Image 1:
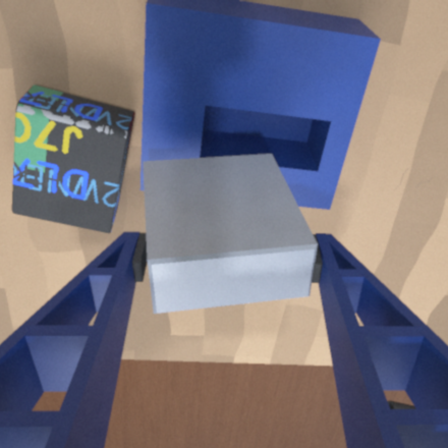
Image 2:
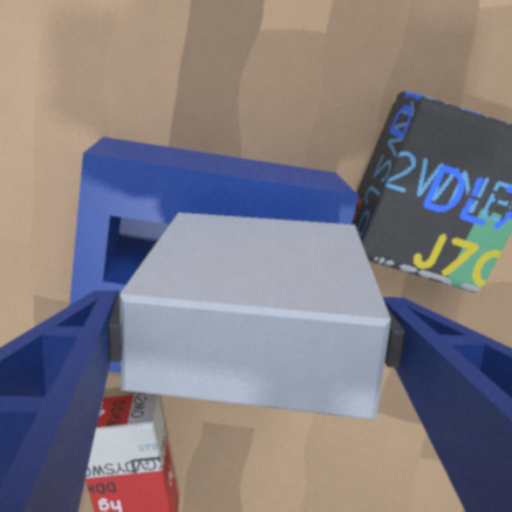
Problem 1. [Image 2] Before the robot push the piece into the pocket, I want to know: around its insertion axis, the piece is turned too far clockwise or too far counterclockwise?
Too far counterclockwise

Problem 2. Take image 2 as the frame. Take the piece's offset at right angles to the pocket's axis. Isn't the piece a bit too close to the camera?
Yes

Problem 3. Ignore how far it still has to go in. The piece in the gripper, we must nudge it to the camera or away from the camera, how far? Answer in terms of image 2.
Away from the camera, 7.5 mm.

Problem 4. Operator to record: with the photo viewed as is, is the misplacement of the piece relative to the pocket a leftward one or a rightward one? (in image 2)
Rightward

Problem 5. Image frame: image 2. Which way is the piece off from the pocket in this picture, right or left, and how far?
Right, 22.4 mm

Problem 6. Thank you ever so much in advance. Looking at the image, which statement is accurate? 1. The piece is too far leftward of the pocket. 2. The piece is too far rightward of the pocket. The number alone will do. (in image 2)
2

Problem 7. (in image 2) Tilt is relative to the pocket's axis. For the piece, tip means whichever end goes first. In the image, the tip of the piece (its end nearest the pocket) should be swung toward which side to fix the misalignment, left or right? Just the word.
left
